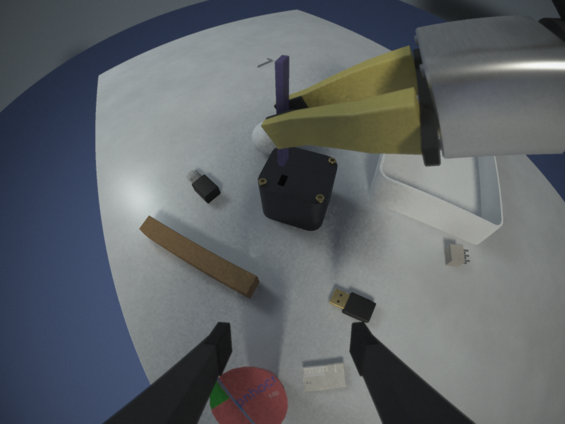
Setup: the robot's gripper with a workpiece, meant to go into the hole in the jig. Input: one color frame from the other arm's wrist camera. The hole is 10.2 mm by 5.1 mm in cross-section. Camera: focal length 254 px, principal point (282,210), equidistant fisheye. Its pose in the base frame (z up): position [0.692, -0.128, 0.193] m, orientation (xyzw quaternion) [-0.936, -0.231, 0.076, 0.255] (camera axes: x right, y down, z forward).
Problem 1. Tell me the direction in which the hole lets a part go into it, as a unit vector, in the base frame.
[0.00, 0.00, -1.00]
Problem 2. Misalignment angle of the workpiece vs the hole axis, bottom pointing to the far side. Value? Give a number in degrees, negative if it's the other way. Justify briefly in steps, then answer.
Bottom at (283,161)
50 mm back along its center line: (282,98)
If it were straight, that would be at (281,100)
The difference has a component of 2.0 px to the far side
At about 1.02 px/mm, that's 2.0 / 1.02 = 2.0 mm
Its rear end leans asin(2.0 / 50) = 2° that way, so its bottom points to the near side
=> -2
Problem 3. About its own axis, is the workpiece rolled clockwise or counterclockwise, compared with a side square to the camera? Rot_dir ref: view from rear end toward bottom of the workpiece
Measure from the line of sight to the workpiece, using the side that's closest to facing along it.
Clockwise
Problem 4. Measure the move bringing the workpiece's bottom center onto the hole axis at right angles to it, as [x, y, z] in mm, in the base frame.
[-1.1, 0.3, 0.0]
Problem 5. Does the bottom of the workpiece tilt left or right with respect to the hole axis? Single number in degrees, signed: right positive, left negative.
-1
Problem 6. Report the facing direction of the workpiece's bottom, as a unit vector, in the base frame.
[0.01, -0.04, -1.00]
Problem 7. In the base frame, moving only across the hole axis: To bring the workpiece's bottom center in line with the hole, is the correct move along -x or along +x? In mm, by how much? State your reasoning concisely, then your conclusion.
Move right ≈ -0.8 mm, along [0.87, 0.49, 0.00]
Move to the far side ≈ 0.8 mm, along [-0.49, 0.87, 0.00]
x: -0.8 × 0.87 + 0.8 × -0.49 = -1.1 mm
=> -x, 1.1 mm
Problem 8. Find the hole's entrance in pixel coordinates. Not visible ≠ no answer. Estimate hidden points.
(282,179)
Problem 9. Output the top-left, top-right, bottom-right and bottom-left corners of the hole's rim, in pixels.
(282,174), (288,175), (283,186), (277,184)
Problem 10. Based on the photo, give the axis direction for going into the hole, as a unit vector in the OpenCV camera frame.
[0.02, 0.51, 0.86]
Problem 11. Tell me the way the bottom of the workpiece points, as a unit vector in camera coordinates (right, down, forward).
[0.01, 0.55, 0.84]
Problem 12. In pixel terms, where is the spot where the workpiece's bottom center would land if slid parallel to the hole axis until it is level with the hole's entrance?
(283,180)
